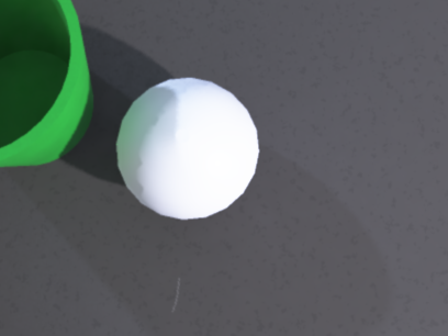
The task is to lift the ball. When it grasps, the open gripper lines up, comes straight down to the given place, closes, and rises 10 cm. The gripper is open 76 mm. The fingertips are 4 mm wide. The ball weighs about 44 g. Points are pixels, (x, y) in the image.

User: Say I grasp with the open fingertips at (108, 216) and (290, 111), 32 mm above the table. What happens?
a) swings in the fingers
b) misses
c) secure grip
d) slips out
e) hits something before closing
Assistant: c
